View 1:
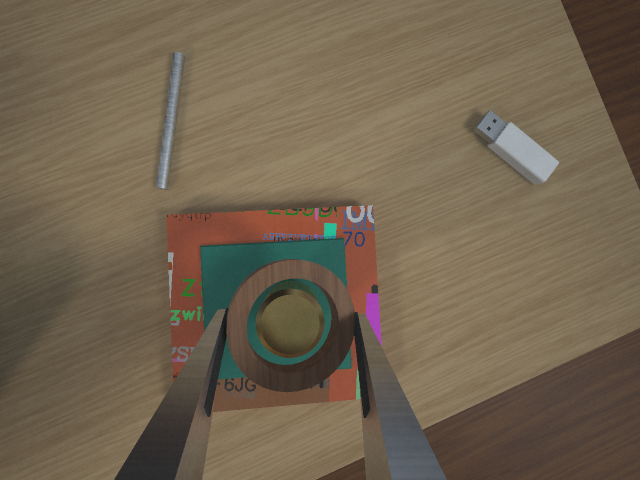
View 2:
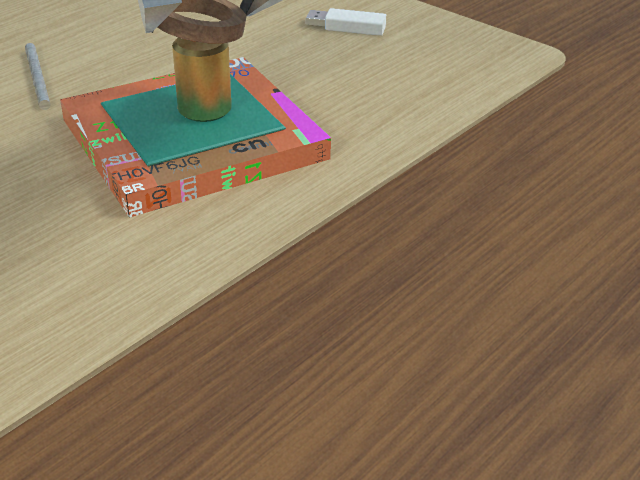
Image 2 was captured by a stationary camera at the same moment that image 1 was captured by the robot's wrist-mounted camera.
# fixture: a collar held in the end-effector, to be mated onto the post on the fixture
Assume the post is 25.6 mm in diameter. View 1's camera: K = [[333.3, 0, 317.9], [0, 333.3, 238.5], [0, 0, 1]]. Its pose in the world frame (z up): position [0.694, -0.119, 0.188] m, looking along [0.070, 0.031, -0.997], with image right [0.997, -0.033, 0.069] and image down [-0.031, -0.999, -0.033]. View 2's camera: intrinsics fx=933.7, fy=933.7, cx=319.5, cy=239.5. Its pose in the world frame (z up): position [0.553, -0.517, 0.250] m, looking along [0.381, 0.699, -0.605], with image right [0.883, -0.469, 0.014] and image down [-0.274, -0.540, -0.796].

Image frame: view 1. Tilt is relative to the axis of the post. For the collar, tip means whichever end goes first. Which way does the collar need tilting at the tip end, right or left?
Right

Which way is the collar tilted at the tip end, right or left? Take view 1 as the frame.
Left

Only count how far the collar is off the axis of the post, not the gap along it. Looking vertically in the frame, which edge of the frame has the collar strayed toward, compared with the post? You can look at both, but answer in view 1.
The top edge

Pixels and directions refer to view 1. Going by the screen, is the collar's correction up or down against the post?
The correction is down on the screen.
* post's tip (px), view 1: (290, 324)
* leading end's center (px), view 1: (289, 320)
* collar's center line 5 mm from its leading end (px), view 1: (292, 323)
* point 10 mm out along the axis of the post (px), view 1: (289, 330)
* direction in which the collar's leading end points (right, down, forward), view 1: [-0.28, 0.02, 0.96]
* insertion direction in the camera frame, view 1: [-0.07, 0.03, 1.00]
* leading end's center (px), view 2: (196, 24)
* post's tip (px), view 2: (200, 40)
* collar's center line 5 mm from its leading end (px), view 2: (198, 14)
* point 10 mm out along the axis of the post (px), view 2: (198, 19)
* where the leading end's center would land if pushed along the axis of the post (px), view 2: (197, 37)
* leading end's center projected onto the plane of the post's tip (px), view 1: (290, 316)

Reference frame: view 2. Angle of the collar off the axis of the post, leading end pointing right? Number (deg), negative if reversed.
-12

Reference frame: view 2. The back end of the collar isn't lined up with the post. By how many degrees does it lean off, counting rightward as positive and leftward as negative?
+12°
